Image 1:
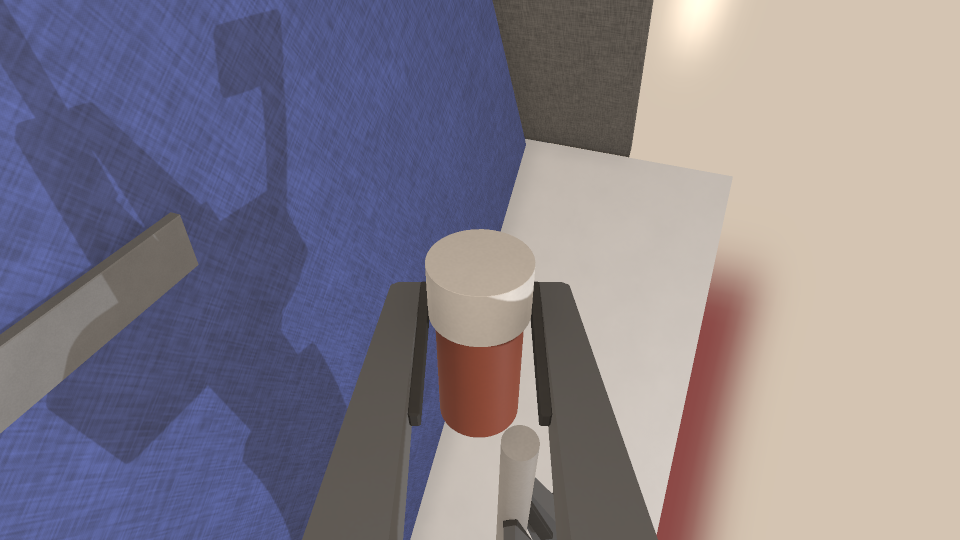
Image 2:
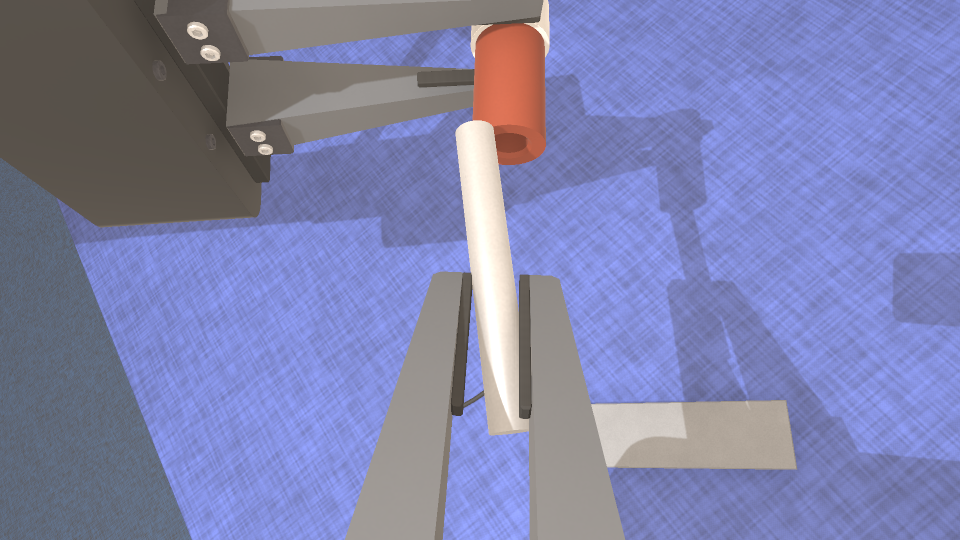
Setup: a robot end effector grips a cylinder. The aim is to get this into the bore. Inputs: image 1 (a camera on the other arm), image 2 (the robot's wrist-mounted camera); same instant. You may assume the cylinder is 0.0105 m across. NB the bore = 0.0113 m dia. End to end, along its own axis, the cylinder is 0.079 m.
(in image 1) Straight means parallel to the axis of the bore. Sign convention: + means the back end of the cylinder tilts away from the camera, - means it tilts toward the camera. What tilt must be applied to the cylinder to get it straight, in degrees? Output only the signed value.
-8

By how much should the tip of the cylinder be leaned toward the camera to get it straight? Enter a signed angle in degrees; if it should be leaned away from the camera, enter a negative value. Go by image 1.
-8°

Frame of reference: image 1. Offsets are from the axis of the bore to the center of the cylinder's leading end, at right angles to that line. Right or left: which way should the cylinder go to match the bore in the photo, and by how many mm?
Left, 12 mm

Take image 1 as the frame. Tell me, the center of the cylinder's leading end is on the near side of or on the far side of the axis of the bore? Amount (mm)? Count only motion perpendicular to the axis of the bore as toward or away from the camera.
10 mm to the near side

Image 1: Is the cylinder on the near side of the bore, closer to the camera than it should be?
Yes

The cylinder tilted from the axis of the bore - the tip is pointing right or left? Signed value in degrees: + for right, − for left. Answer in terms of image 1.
0

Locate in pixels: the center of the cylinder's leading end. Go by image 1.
[520, 442]

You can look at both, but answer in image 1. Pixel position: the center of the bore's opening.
[479, 404]

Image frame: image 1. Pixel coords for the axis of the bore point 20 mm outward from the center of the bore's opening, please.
[478, 446]

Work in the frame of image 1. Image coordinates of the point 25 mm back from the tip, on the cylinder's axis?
[516, 482]

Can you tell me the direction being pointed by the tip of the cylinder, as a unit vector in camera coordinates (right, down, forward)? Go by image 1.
[0.00, -0.69, -0.72]

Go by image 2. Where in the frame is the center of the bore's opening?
[508, 146]

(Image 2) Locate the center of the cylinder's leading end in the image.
[474, 131]

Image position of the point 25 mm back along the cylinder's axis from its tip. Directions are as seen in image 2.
[484, 214]

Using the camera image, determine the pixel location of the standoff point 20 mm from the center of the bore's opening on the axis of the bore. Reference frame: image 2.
[507, 207]

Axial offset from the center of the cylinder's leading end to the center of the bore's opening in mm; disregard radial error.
3 mm

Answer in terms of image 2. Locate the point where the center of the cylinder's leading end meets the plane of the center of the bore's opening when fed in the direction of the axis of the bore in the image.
[474, 122]

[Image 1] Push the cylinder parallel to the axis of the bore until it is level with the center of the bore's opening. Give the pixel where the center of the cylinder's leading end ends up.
[520, 435]

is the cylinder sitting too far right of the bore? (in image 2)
no

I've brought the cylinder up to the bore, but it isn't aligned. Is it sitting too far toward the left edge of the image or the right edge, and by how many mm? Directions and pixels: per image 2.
The left edge, 10 mm
